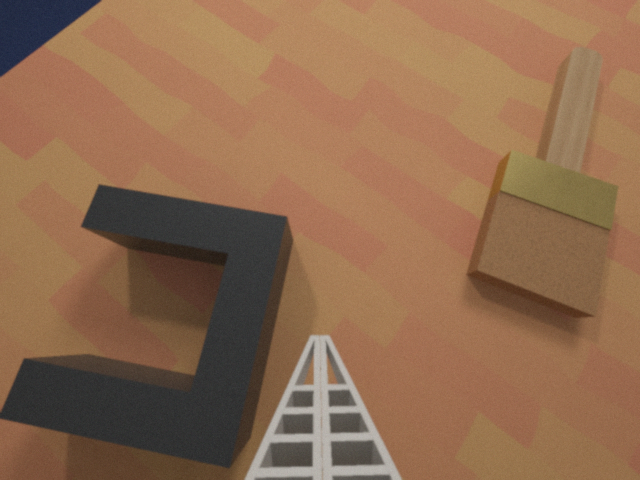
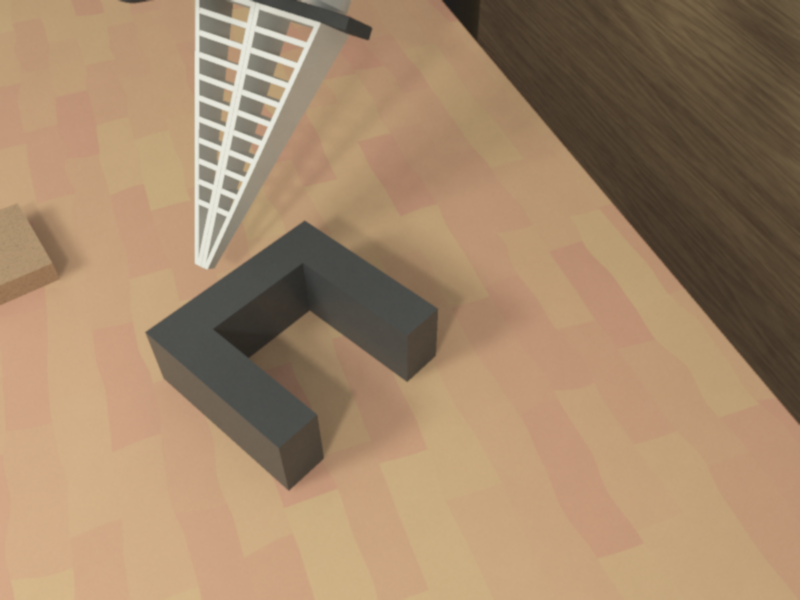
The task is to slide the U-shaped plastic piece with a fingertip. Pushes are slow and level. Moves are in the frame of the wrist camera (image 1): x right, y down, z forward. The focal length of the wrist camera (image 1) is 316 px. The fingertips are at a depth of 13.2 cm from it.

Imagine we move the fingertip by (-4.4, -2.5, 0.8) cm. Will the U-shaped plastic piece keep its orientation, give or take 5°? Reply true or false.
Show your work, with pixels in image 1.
The push goes from (319, 341) to (219, 279).
In image 1, it goes mostly left.
The center of mass is at (191, 314). Projected to the push's height, it's at (187, 313).
The push's line passes above the center of mass.
Pushing left, above the center of mass, turns it counterclockwise.
Answer: false

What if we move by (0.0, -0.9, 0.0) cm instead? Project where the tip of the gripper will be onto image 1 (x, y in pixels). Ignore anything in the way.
(319, 319)

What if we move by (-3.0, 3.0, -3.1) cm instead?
(225, 467)

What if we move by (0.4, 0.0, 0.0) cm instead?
(329, 341)

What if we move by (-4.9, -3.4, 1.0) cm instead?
(210, 258)
